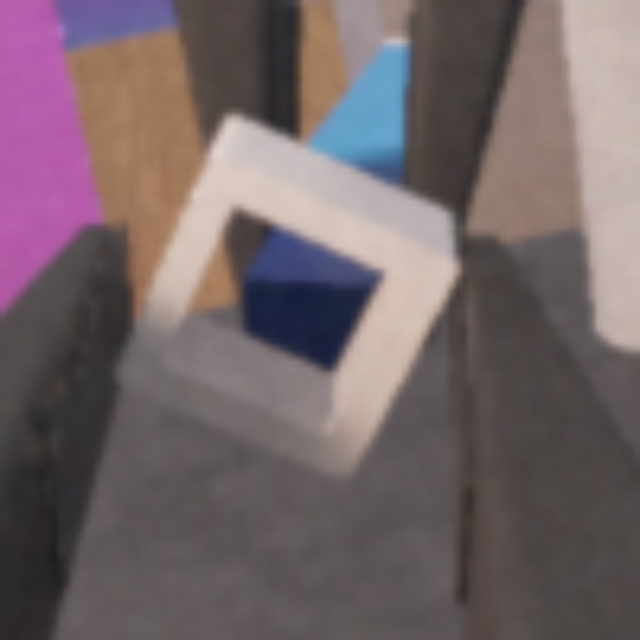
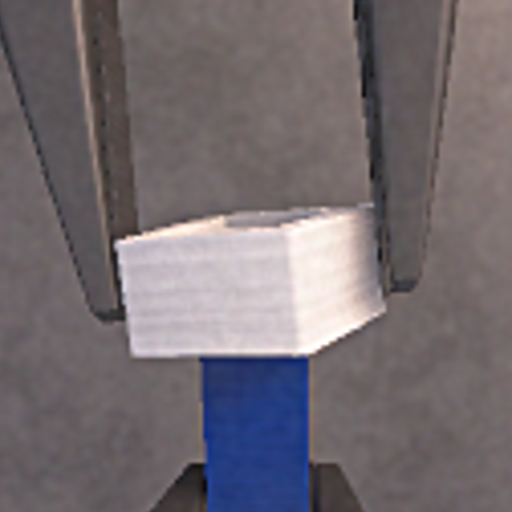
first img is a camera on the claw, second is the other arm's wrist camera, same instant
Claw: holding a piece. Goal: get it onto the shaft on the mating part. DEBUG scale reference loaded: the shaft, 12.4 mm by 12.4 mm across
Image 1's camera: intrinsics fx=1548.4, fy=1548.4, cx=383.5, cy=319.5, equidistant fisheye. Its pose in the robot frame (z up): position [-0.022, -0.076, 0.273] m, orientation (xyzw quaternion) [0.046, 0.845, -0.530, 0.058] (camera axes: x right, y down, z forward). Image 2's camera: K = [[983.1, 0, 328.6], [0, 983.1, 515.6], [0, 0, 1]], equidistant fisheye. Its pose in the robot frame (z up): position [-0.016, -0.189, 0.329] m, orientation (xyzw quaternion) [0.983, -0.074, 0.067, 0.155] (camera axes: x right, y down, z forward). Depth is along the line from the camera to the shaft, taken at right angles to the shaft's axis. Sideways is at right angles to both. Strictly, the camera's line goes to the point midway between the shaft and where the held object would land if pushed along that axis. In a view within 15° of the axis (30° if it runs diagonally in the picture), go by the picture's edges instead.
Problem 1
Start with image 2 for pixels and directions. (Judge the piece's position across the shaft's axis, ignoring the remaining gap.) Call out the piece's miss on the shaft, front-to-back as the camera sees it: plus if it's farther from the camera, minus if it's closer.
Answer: -8 mm

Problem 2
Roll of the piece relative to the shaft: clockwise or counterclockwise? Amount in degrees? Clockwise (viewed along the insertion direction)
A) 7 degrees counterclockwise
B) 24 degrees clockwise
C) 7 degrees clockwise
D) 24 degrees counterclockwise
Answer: B

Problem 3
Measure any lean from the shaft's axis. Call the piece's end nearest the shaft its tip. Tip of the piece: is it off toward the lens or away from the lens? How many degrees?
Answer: Toward the lens, 4°

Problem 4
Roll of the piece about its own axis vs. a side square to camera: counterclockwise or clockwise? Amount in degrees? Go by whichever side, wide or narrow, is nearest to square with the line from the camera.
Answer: 29 degrees clockwise

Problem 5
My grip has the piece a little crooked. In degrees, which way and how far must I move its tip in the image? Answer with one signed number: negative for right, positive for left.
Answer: 5°

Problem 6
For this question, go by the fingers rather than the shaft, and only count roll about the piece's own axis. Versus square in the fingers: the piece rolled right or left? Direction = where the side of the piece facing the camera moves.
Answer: Left
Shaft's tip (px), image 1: [308, 346]
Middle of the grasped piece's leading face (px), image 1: [293, 270]
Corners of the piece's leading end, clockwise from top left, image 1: [230, 112], [456, 215], [352, 417], [136, 323]
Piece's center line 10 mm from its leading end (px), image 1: [285, 311]
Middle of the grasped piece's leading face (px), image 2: [262, 333]
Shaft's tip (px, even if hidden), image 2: [256, 328]
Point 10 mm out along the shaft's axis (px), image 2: [254, 247]
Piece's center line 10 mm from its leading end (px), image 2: [252, 246]
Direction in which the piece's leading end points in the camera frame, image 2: [0.09, 0.92, 0.38]
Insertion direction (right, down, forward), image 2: [0.00, 0.90, 0.44]
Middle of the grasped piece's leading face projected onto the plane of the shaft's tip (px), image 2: [262, 346]
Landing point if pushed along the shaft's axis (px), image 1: [295, 265]

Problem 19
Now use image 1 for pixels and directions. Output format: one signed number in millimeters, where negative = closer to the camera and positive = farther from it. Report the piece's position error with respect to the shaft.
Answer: -6

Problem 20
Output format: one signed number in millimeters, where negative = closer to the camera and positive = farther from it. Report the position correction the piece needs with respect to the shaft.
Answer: 6
